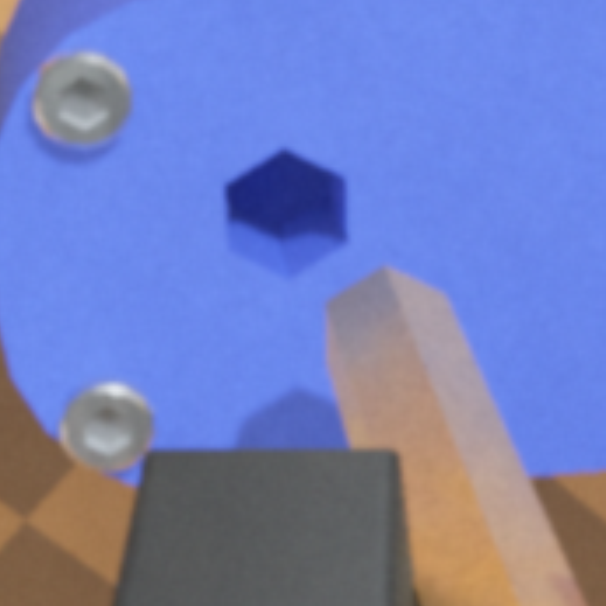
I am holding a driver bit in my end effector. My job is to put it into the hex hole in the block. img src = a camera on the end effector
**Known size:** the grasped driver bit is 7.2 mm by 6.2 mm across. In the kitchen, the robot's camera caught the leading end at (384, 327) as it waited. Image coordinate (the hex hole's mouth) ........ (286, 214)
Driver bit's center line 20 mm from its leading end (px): (443, 485)
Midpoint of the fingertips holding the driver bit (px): (532, 551)
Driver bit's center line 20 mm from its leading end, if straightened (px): (441, 487)
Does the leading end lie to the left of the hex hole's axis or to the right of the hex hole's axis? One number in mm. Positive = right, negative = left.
3.1
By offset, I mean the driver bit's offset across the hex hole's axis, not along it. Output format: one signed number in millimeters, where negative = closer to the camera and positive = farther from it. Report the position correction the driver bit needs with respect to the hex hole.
-3.8
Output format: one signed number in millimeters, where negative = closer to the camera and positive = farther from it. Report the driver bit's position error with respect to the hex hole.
3.8
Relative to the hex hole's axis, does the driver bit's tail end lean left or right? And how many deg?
0°
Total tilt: 0°
